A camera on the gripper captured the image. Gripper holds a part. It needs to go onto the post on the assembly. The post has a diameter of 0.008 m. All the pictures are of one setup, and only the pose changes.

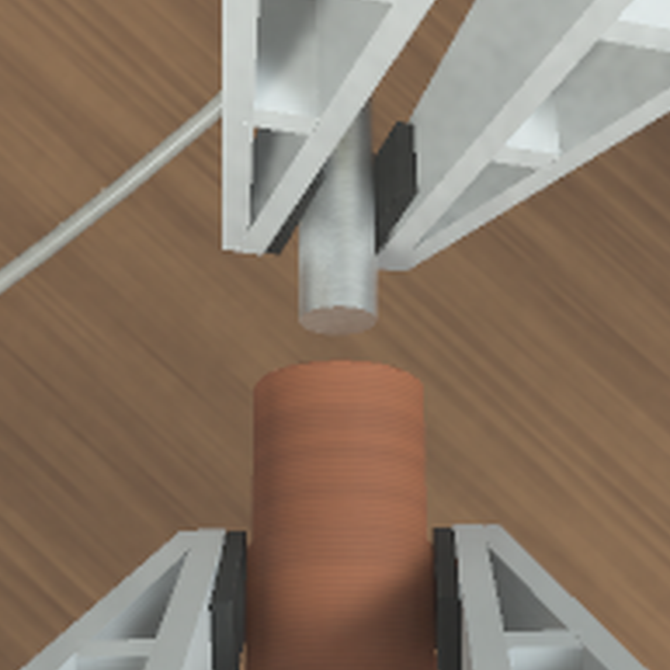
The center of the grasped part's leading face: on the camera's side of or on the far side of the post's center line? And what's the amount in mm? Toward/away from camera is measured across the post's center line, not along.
0.0 mm
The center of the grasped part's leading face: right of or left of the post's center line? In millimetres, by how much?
0.0 mm
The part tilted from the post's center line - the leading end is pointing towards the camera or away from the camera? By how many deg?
0 deg
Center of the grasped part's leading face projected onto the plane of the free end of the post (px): (338, 320)

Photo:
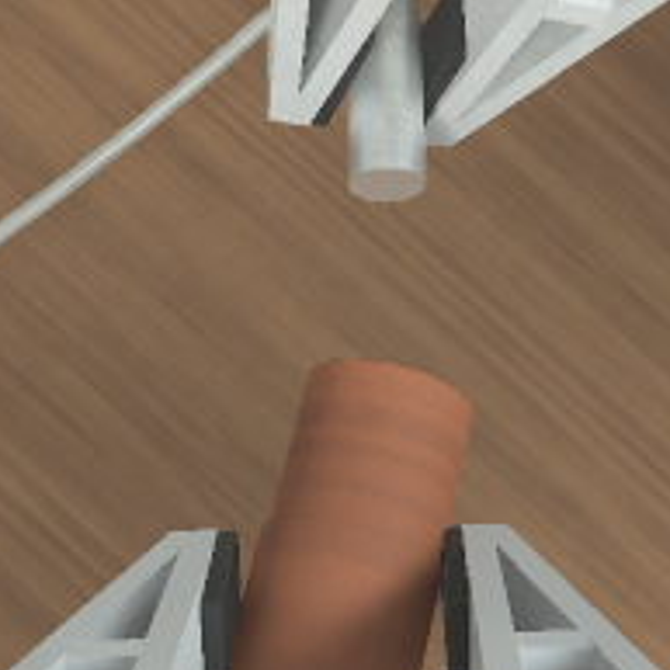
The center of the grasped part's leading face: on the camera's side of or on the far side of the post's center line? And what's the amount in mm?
Far side, 4.3 mm
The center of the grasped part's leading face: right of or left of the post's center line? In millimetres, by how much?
0.0 mm
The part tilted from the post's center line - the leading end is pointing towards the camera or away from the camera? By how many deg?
Away, 2 deg
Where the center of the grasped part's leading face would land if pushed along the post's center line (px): (387, 203)

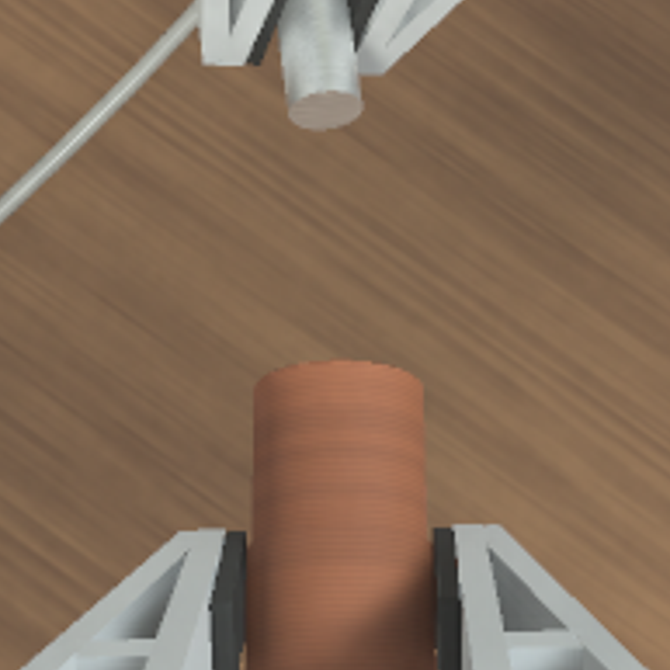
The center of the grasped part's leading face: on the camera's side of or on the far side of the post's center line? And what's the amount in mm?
Far side, 2.5 mm
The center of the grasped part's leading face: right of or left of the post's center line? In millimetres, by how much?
Left, 2.5 mm
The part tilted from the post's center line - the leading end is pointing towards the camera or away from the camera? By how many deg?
Towards, 1 deg
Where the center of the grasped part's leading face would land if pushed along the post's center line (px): (303, 125)
